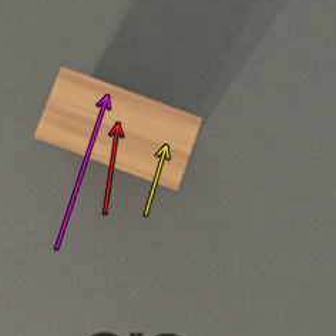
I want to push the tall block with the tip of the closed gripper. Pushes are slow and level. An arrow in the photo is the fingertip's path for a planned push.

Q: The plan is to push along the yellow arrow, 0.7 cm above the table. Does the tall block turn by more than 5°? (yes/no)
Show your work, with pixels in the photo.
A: The push goes from [145, 214] to [166, 145].
In the photo, it goes mostly up.
The center of mass is at [120, 134]. Projected to the push's height, it's at [122, 138].
The push's line passes right of the center of mass.
Pushing up, right of the center of mass, turns it counterclockwise.
Answer: yes
